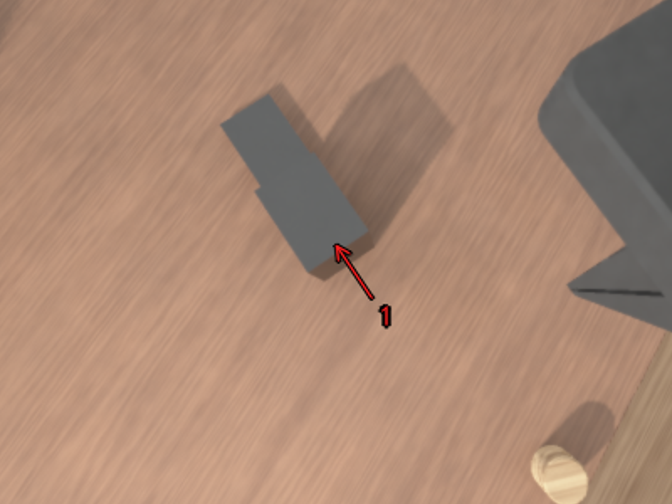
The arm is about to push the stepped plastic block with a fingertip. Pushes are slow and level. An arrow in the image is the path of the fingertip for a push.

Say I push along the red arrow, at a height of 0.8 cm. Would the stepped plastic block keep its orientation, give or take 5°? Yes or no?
Yes
